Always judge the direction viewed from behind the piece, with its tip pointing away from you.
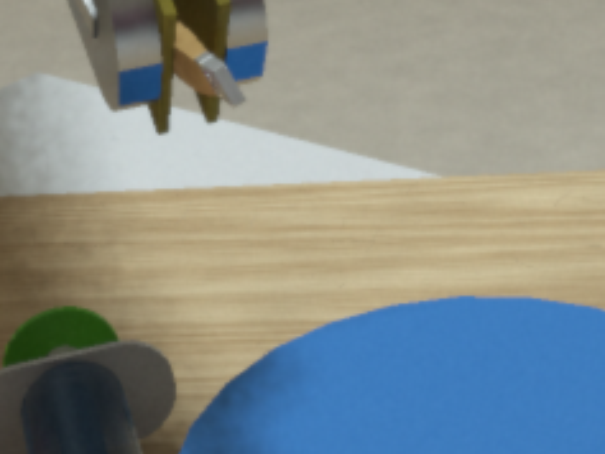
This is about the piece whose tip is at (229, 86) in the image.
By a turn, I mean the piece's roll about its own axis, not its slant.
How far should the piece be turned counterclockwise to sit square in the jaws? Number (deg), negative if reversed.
+22.3

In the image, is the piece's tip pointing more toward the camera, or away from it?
Toward
